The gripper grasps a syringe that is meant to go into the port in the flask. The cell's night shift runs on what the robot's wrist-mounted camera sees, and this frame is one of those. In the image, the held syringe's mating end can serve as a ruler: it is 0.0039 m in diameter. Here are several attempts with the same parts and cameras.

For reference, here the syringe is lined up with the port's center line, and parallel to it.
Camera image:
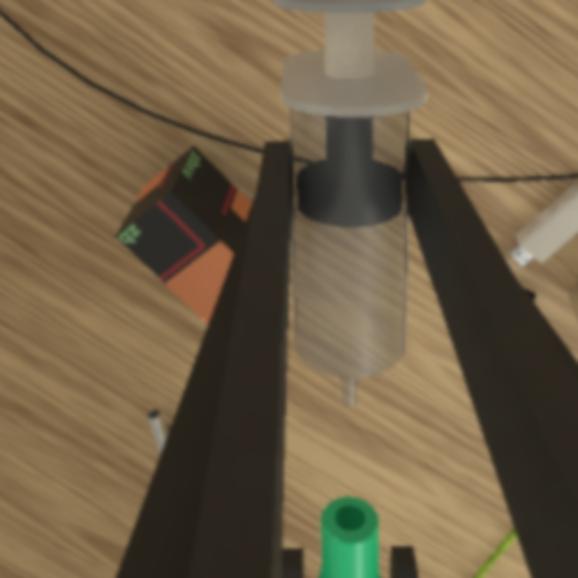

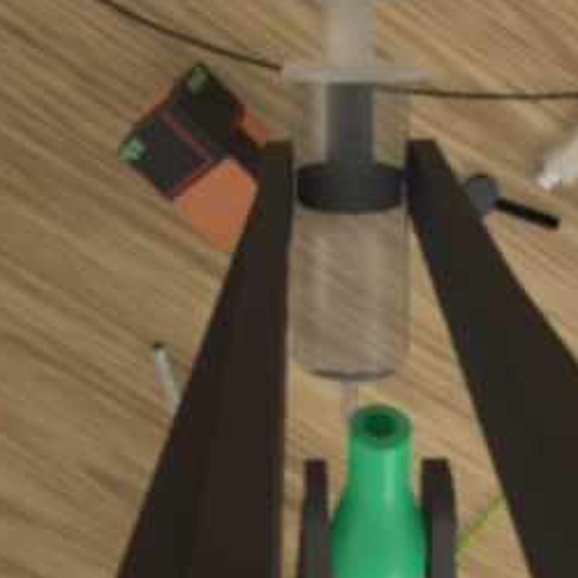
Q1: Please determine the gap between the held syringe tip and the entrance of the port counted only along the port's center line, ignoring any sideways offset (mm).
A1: 0.5 mm

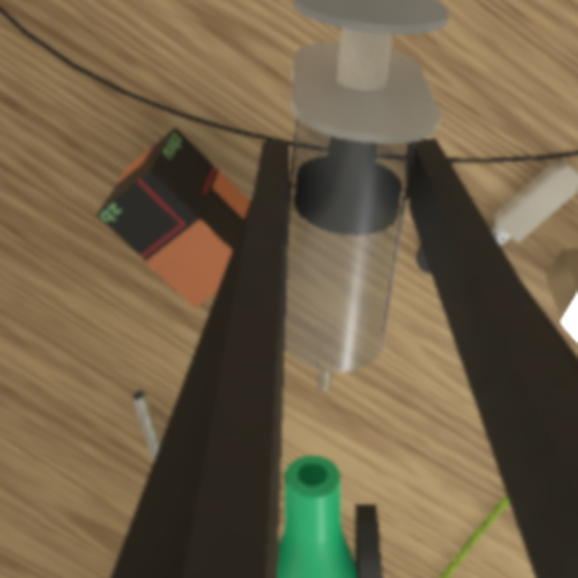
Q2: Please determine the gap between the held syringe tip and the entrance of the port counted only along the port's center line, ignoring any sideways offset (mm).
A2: 22.8 mm

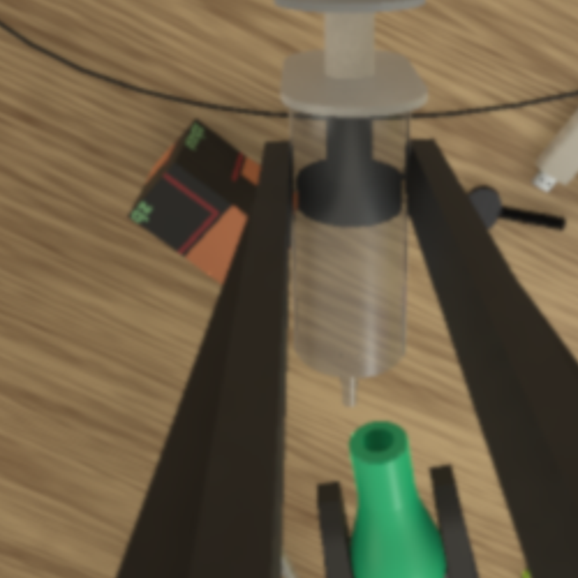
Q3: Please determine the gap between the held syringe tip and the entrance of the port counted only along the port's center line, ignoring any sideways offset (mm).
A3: 9.2 mm

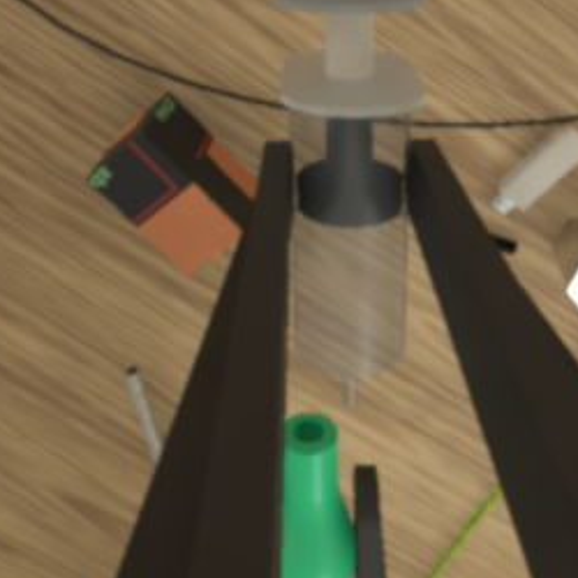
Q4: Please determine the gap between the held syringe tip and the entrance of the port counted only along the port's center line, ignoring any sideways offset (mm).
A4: 6.7 mm

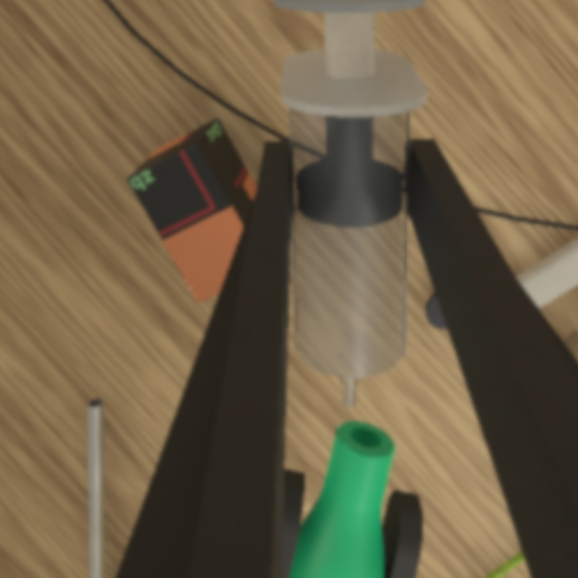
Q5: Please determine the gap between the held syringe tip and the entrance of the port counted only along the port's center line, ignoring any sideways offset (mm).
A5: 6.2 mm

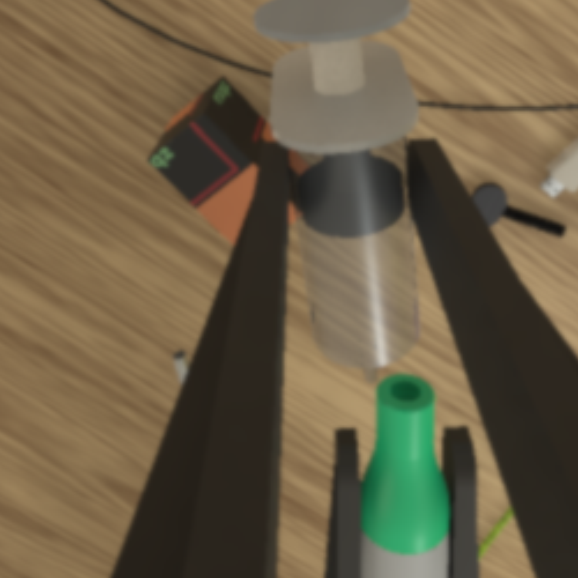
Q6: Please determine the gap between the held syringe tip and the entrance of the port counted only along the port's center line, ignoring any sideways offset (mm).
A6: 1.3 mm

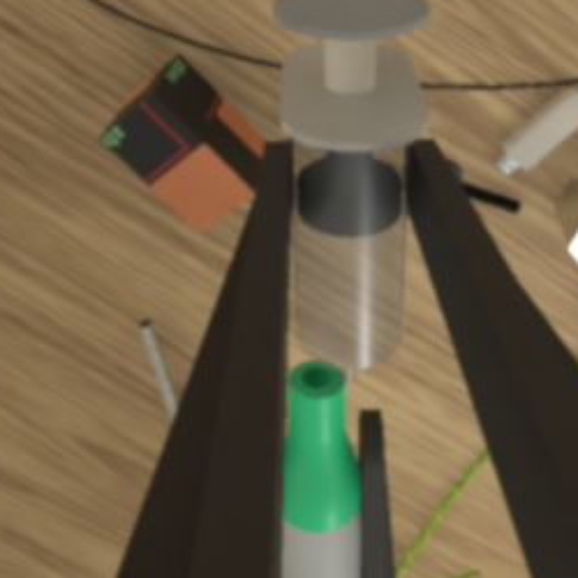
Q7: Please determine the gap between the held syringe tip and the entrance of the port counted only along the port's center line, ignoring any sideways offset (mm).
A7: 0.3 mm
